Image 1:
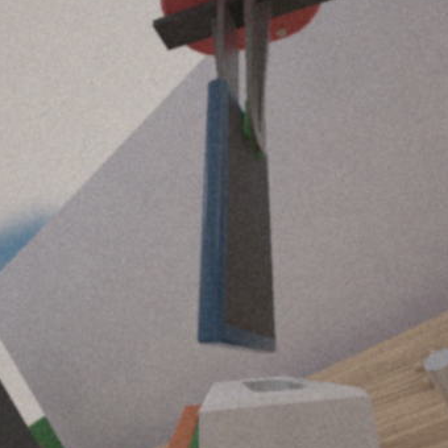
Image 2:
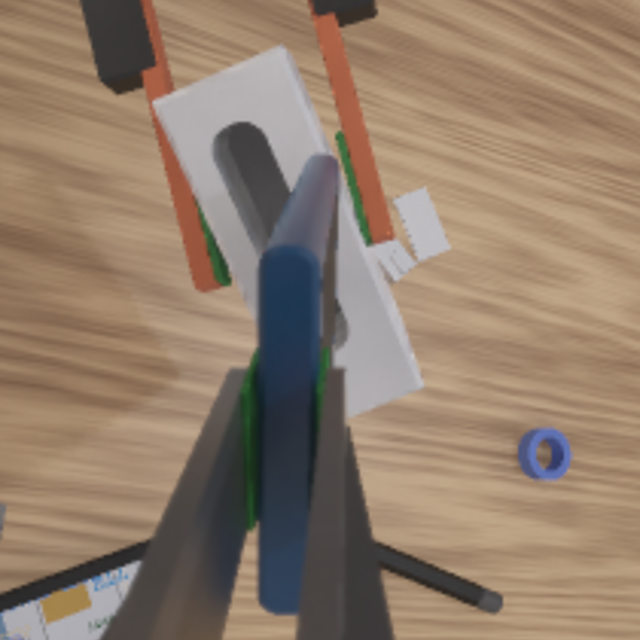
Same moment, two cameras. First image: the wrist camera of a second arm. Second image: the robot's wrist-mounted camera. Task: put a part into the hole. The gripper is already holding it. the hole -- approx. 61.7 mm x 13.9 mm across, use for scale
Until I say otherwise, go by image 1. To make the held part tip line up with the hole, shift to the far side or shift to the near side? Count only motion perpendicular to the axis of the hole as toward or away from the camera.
Near side
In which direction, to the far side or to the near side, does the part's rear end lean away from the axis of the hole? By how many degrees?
Far side, 2°
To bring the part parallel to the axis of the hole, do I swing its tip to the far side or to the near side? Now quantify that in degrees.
Far side, 2°
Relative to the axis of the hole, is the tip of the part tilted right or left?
Left
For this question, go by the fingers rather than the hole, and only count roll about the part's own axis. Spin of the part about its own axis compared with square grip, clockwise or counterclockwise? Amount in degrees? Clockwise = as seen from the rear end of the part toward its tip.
Clockwise, 2°
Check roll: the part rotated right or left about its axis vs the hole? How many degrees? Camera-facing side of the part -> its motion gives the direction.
Left, 25°
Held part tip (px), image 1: [243, 349]
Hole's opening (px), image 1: [268, 384]
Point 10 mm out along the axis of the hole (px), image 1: [265, 349]
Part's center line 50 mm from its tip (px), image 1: [242, 216]
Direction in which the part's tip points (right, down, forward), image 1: [0.02, 0.92, -0.39]
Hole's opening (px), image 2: [282, 243]
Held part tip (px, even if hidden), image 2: [319, 272]
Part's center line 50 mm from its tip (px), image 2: [307, 340]
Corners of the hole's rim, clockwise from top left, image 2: [203, 137], [256, 114], [356, 342], [306, 362]
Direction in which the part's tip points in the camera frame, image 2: [0.00, -0.33, 0.94]
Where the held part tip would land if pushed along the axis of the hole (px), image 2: [320, 264]
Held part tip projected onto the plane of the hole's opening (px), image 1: [245, 384]
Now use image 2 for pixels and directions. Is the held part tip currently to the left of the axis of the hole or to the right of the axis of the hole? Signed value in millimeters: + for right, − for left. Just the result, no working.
+9.2
